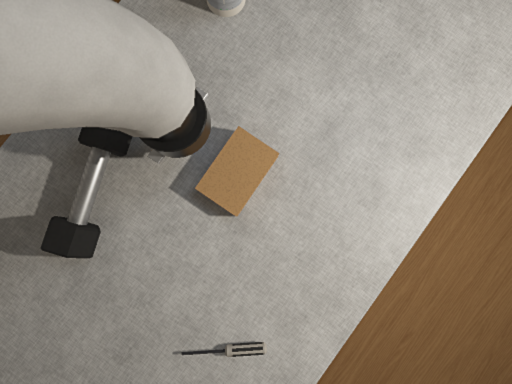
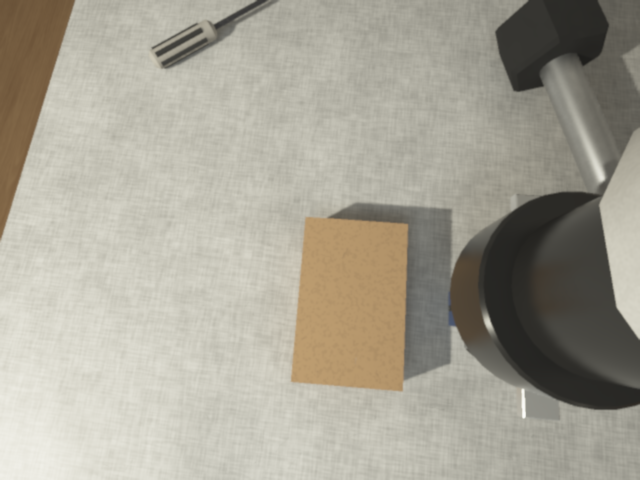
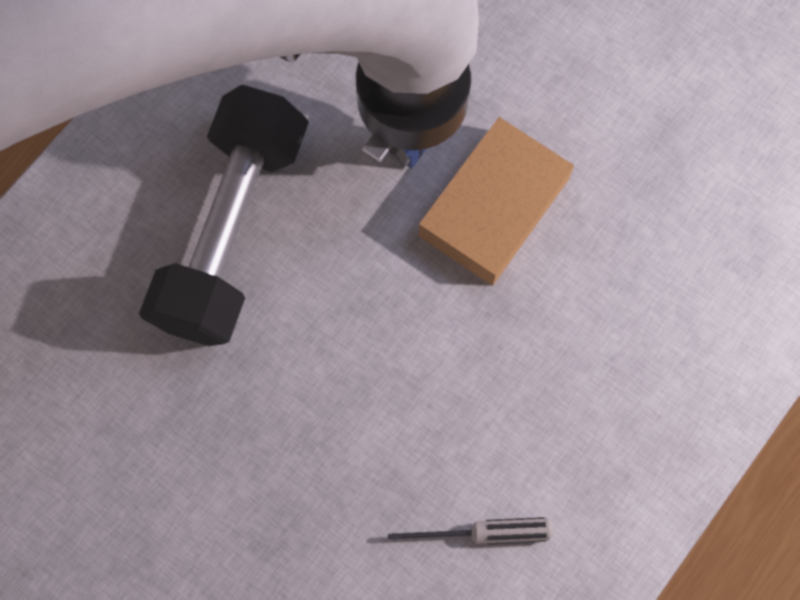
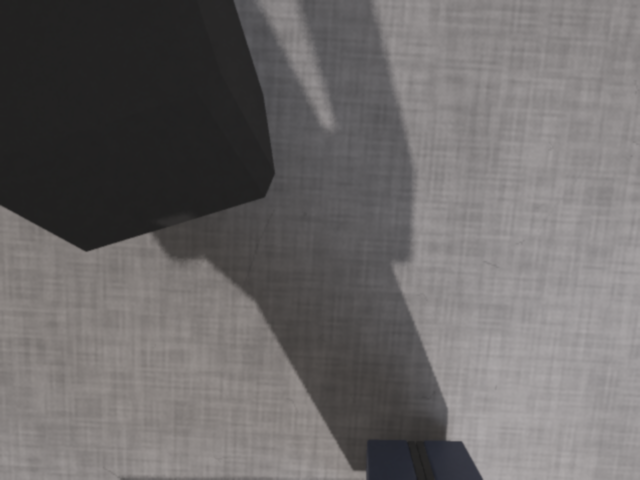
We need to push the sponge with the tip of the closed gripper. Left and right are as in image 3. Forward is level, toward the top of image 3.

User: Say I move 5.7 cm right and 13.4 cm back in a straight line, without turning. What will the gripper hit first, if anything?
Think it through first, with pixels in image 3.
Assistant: Path of the gripper's tip: (410, 151) to (490, 326)
Height above the table: 0.5 cm to 0.5 cm
After 4.0 cm, a finger hits the sponge at (439, 206).
Answer: The sponge
